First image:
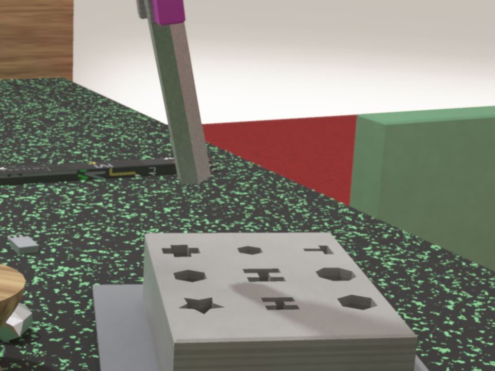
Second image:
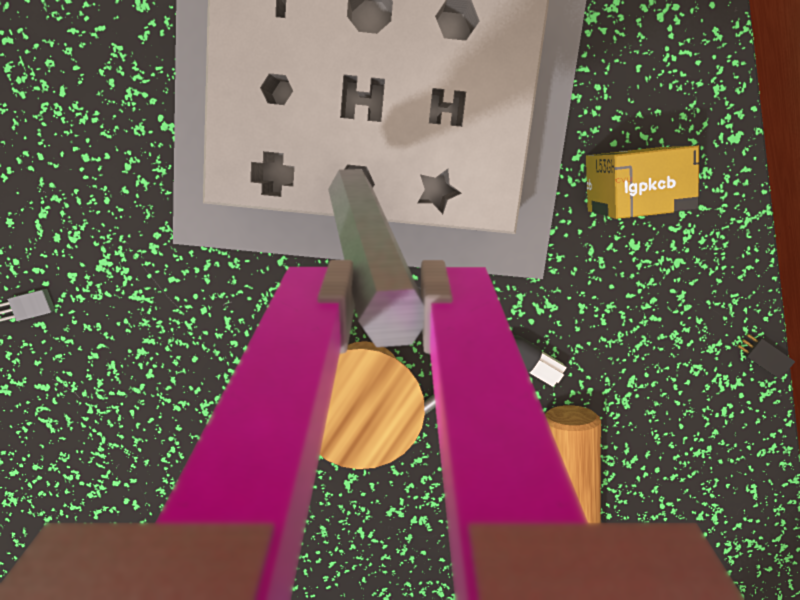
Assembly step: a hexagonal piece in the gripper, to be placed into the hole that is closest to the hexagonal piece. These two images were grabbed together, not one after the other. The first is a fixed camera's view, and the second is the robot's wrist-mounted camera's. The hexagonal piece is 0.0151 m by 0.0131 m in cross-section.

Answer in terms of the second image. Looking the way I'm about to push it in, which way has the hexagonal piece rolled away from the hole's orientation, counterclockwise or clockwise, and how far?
Counterclockwise, 6°.
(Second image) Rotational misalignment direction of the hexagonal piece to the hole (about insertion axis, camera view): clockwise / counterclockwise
counterclockwise
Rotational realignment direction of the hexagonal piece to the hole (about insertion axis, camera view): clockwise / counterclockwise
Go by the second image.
clockwise
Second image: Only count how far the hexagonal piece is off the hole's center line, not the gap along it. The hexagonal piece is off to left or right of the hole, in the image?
Right
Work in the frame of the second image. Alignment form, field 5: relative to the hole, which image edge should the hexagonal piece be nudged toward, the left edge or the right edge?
Left edge
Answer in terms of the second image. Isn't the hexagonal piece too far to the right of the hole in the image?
Yes
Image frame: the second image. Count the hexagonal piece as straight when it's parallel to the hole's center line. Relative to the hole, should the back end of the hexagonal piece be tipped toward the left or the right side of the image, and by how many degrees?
Toward the left side, 9 degrees
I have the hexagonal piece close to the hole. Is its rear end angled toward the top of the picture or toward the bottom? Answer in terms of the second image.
Bottom
